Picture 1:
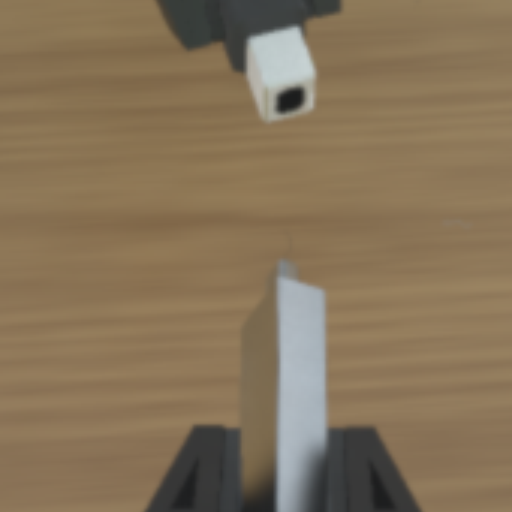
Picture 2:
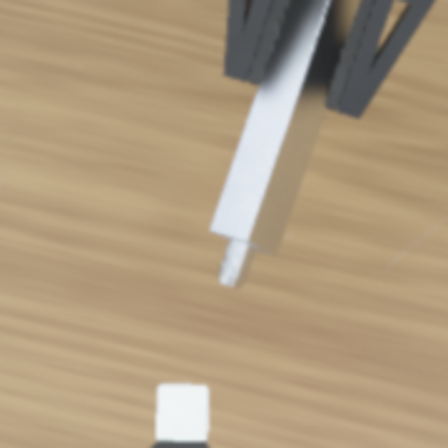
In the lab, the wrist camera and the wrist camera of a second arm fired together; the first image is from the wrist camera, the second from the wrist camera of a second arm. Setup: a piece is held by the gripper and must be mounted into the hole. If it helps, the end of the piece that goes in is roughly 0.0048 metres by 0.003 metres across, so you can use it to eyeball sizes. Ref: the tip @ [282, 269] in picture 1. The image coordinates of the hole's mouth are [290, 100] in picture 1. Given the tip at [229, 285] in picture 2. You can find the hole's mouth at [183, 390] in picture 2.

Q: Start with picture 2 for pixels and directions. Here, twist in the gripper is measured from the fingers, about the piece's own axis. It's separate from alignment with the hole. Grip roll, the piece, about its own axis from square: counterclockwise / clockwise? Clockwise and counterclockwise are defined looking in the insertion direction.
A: clockwise
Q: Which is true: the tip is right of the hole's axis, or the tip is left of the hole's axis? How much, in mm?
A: right, 6 mm
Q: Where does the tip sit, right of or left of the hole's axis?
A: right
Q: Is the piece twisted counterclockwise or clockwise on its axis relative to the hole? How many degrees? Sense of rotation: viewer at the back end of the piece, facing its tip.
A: Hard to tell from this view: somewhere between 40 deg clockwise and 8 deg clockwise. A closer look or another angle would help.
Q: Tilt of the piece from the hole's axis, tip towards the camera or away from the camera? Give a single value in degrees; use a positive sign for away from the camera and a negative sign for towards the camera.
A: +13
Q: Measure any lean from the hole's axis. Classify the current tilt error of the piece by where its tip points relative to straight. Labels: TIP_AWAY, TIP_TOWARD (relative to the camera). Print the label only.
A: TIP_AWAY
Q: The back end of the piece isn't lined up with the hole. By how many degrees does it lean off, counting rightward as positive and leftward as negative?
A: +17°
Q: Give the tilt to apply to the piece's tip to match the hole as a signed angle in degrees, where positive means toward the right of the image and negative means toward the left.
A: +17°
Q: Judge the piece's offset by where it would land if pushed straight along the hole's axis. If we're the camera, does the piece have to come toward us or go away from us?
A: toward us
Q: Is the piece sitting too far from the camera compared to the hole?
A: Yes
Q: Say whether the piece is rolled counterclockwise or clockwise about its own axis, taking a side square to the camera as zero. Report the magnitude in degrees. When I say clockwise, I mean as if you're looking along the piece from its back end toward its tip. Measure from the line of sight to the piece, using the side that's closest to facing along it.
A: Unclear from this view: somewhere between 52 deg clockwise and 18 deg clockwise. A closer look or another angle would help.
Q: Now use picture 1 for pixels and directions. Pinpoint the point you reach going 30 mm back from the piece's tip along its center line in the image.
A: [281, 489]
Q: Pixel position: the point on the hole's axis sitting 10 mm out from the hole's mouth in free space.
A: [316, 171]
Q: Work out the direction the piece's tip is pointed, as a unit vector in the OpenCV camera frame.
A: [0.02, -0.77, 0.64]
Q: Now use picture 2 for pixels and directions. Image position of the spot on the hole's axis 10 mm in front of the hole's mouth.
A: [185, 314]
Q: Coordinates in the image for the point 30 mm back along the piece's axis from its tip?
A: [301, 75]
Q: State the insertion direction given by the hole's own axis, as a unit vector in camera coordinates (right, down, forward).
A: [-0.04, 0.98, -0.21]
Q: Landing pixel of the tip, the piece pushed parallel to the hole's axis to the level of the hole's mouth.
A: [226, 404]
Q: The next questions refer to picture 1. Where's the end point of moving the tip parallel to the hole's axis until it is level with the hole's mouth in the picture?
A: [242, 152]
